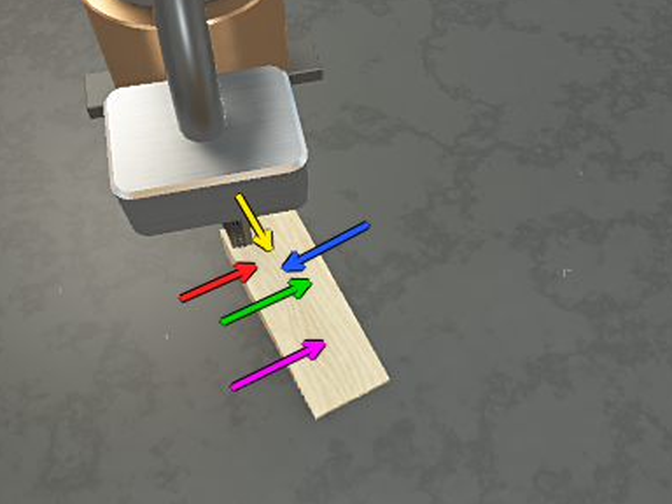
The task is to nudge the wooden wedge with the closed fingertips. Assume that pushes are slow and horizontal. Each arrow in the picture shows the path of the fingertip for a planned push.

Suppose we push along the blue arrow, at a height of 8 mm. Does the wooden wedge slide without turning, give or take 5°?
No.
